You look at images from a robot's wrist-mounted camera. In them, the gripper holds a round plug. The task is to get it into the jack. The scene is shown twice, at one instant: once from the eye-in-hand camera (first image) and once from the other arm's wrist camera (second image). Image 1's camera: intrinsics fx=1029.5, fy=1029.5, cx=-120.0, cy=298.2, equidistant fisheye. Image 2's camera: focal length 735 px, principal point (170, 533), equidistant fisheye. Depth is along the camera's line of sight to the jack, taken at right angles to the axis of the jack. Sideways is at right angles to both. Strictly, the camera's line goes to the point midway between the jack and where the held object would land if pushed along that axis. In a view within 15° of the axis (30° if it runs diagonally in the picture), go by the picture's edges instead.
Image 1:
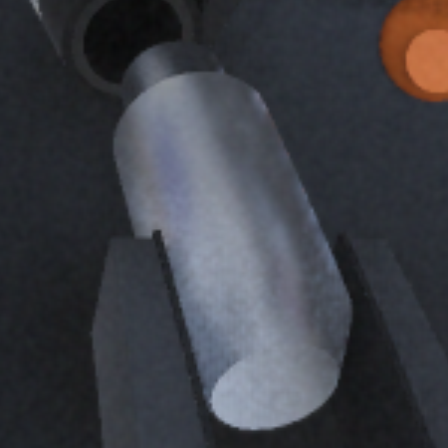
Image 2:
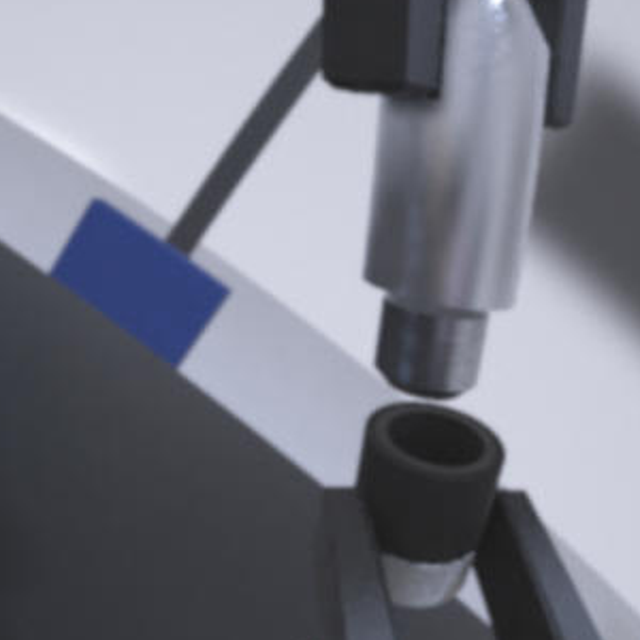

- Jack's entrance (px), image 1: (133, 39)
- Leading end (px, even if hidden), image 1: (169, 77)
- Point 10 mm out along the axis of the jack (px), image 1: (154, 72)
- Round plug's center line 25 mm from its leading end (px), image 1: (213, 195)
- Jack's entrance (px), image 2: (436, 437)
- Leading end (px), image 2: (422, 386)
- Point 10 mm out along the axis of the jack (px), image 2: (450, 376)
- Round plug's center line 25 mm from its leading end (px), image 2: (450, 206)
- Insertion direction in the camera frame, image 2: [0.00, 0.77, 0.64]
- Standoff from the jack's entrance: 8.1 mm
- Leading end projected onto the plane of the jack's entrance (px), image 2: (412, 436)
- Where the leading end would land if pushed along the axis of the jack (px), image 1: (152, 50)

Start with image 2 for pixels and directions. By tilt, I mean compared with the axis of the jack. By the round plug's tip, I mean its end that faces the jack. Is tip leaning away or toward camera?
toward

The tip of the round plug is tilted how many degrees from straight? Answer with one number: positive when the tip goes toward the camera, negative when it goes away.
+8°

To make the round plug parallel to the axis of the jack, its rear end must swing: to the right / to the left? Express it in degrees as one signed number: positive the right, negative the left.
1
